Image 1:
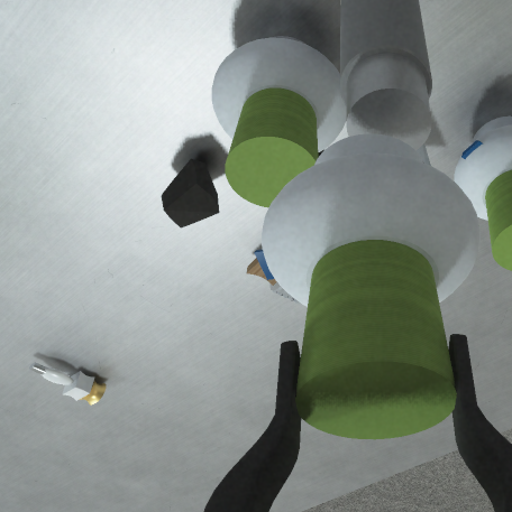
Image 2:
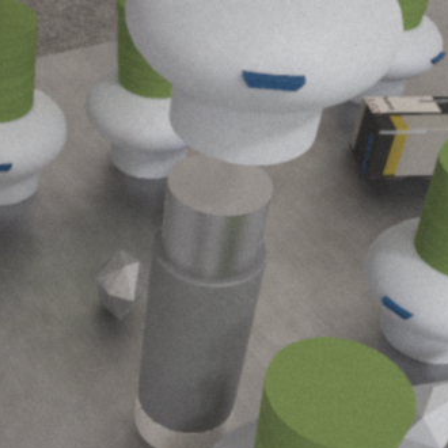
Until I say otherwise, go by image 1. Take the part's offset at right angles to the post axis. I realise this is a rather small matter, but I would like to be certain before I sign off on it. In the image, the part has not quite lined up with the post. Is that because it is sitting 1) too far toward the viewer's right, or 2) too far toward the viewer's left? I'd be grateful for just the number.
2
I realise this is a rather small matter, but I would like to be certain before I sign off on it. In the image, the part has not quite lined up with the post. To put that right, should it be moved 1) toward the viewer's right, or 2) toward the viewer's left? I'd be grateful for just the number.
1
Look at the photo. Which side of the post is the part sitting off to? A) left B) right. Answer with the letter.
A
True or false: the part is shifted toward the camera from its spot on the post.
False
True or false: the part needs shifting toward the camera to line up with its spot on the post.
True
